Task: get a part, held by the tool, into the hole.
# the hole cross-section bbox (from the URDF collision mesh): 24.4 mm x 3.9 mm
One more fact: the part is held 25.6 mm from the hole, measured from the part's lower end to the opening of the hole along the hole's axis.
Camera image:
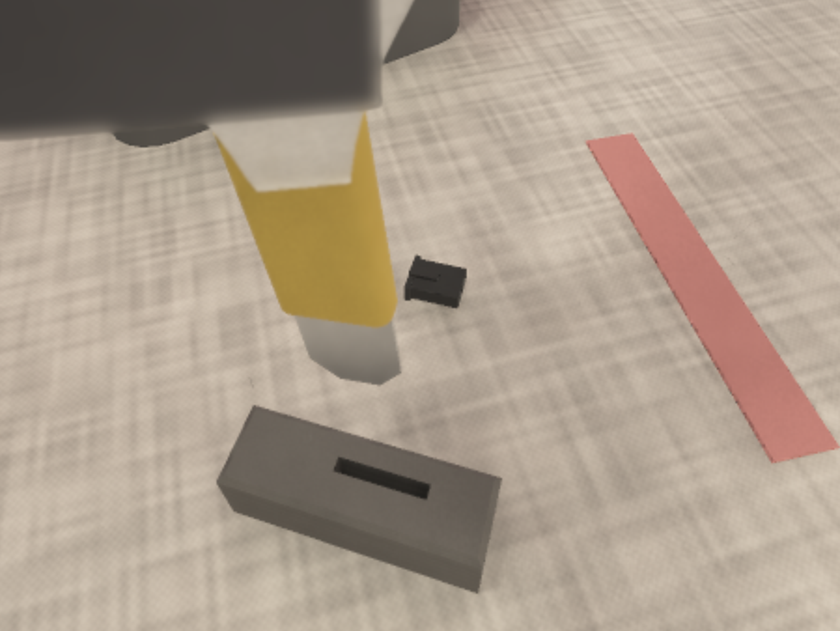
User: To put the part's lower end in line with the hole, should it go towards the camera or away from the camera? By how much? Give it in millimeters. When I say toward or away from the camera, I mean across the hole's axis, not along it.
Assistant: towards, 13.3 mm

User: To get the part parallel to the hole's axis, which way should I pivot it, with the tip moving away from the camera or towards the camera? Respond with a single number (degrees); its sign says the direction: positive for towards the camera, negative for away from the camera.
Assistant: -1

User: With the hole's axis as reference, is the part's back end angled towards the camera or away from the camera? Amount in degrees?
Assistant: away, 1°

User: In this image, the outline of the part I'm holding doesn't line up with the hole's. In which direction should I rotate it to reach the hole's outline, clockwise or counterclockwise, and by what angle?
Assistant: Clockwise, 4°.

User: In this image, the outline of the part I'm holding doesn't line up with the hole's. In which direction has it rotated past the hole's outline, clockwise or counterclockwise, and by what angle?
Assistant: Counterclockwise, 4°.

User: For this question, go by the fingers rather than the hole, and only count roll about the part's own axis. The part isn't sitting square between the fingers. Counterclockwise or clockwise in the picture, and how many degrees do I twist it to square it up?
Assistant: Counterclockwise, 21°

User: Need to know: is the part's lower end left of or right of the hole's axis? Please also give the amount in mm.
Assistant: left, 1.8 mm

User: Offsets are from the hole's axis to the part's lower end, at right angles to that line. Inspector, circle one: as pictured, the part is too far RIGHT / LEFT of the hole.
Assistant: Left

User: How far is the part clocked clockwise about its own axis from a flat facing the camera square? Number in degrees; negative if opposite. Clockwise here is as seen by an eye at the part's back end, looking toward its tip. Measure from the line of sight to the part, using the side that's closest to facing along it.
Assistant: 29

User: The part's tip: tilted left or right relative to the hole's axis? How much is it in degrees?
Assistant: right, 4°

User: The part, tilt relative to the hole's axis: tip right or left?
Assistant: right
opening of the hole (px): [381, 477]
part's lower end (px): [360, 381]
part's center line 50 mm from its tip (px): [322, 244]
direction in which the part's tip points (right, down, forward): [0.10, 0.69, 0.72]
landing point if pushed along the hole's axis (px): [367, 428]
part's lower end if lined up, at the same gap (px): [375, 433]
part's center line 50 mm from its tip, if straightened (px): [340, 246]
